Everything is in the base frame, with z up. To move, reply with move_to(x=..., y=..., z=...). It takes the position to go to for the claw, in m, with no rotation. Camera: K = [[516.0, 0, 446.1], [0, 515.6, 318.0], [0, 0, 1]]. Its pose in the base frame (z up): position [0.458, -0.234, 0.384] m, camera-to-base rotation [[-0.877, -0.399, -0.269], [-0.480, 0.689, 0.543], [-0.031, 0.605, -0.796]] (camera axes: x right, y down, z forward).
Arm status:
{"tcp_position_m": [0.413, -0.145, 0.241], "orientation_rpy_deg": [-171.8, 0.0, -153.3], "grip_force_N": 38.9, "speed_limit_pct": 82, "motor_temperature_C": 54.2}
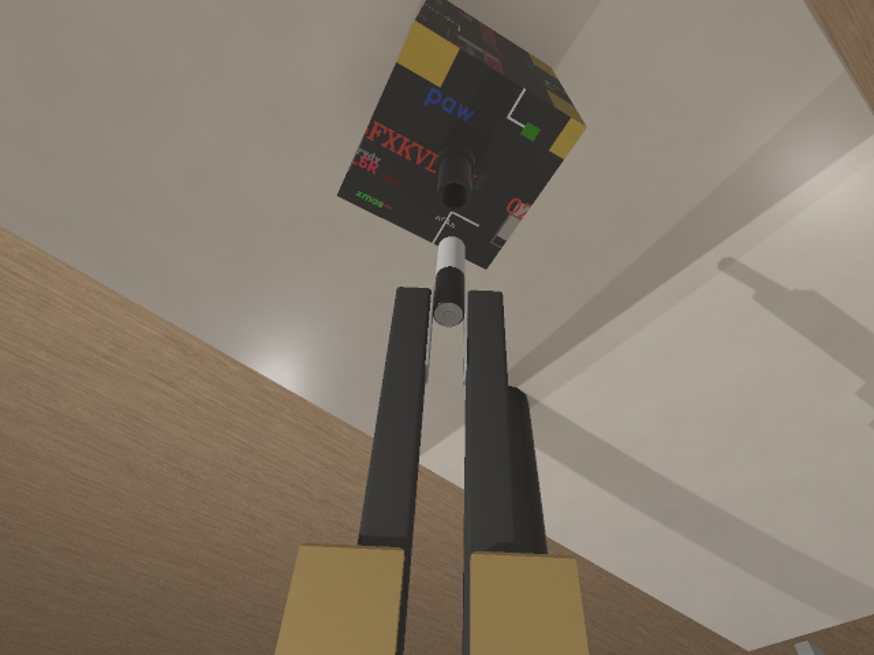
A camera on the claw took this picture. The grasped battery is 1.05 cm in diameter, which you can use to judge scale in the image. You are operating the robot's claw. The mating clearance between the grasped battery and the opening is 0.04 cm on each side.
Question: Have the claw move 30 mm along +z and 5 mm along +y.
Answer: move_to(x=0.413, y=-0.140, z=0.271)

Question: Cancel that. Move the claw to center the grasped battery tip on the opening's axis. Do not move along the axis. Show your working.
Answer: Now at [0.413, -0.145, 0.241]
Move by [0.005, -0.010, 0.000]
x: 0.413 + 0.005 = 0.418
y: -0.145 - 0.010 = -0.155
z: 0.241 + 0.000 = 0.241
Answer: move_to(x=0.418, y=-0.155, z=0.241)
